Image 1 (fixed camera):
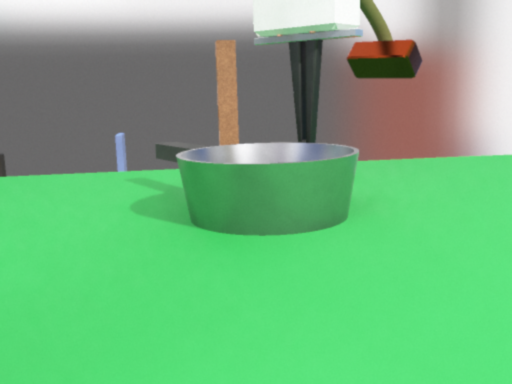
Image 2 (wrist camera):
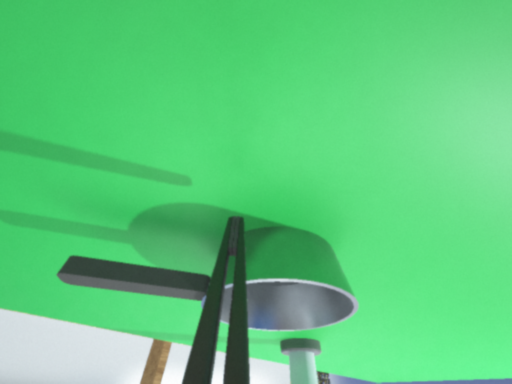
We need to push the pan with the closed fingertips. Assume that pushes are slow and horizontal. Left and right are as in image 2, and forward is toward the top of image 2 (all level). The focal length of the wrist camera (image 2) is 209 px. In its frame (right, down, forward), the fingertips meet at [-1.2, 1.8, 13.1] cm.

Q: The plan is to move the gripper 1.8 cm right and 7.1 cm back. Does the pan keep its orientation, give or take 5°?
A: Yes
